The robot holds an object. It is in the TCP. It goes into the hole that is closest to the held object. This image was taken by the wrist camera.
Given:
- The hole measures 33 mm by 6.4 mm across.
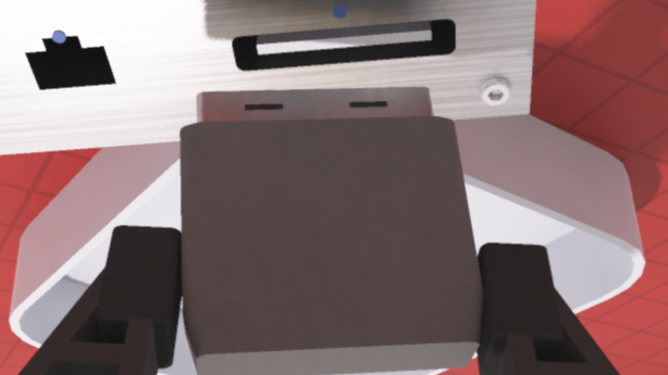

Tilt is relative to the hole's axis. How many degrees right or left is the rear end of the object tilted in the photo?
5.0° right.
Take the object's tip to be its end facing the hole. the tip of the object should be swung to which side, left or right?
right
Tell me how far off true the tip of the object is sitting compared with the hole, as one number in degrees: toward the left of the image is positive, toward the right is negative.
5.0°
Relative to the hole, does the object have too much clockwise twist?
Yes.
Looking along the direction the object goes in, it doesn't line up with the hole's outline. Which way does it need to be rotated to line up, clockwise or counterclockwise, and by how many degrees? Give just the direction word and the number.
counterclockwise 9.6
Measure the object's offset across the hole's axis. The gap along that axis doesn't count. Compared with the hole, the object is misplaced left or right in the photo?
Left
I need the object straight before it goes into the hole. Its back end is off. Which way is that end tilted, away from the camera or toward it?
Away from the camera.
